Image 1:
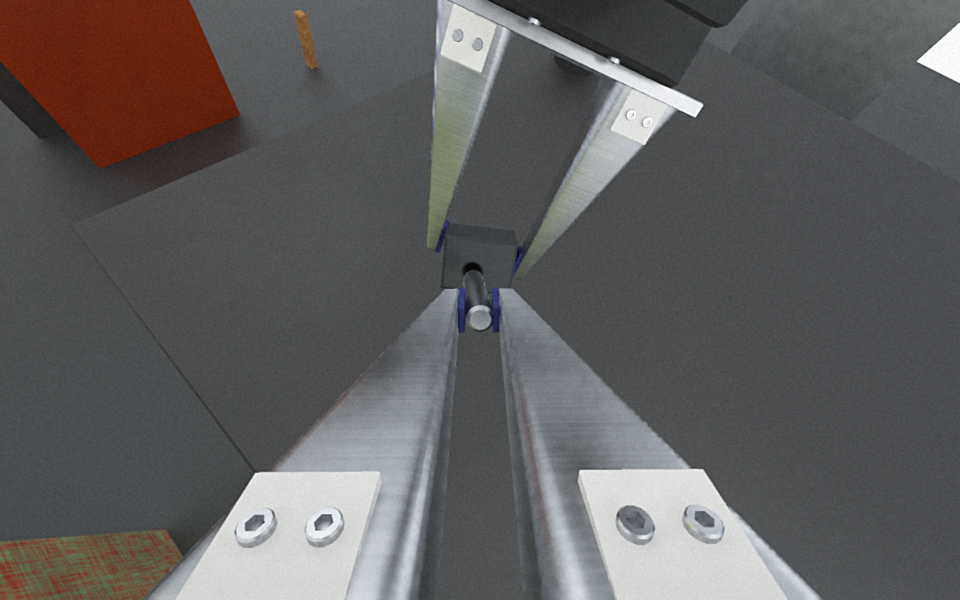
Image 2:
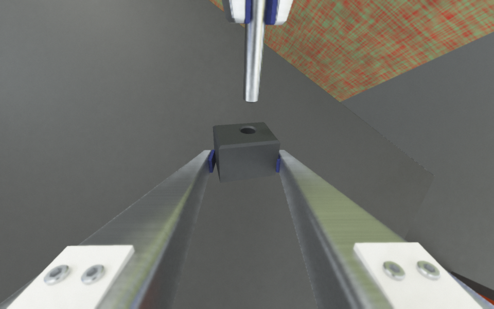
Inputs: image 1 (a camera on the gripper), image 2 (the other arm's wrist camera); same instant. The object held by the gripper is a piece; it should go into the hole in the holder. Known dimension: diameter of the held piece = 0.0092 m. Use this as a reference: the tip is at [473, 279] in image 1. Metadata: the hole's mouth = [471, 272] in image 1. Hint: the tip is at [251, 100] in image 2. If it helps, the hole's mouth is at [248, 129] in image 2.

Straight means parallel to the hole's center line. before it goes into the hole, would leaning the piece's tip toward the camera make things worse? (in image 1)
no
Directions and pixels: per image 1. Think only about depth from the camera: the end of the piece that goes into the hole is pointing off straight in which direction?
Away from the camera
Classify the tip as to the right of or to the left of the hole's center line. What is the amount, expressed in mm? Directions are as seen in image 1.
1 mm right
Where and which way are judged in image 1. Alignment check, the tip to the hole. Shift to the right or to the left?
left
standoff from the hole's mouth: 21 mm
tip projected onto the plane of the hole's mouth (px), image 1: [473, 264]
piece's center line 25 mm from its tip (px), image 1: [476, 294]
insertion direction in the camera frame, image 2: [-0.04, 0.83, 0.55]
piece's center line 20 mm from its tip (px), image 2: [253, 62]
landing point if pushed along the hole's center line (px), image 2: [249, 133]
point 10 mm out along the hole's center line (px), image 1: [471, 279]
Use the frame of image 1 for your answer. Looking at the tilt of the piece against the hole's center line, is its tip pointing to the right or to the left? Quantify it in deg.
3 degrees left
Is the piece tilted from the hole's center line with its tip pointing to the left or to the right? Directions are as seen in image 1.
left
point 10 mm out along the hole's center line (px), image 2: [248, 115]
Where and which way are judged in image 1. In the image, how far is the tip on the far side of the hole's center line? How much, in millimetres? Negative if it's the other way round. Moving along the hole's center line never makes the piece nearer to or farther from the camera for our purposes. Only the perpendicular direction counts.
-5
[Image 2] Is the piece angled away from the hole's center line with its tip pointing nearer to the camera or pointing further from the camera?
further
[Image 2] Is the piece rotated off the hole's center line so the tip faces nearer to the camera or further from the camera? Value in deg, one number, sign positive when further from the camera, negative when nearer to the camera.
8
